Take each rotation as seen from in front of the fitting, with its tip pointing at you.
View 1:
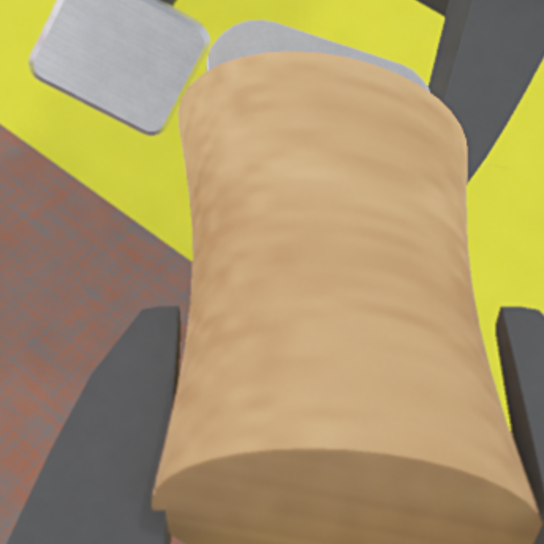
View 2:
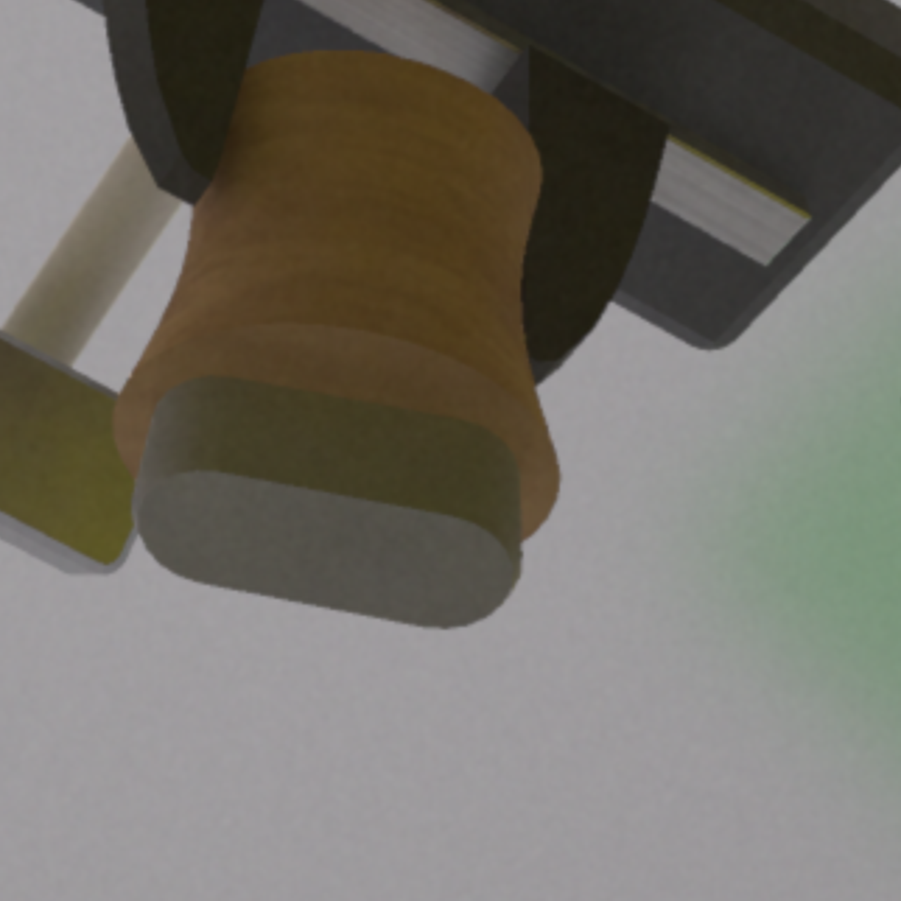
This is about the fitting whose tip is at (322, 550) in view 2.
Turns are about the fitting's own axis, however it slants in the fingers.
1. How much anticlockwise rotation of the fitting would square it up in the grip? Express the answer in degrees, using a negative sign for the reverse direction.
-22
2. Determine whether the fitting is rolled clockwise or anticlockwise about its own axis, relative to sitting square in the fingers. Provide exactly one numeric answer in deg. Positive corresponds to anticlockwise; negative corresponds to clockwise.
22
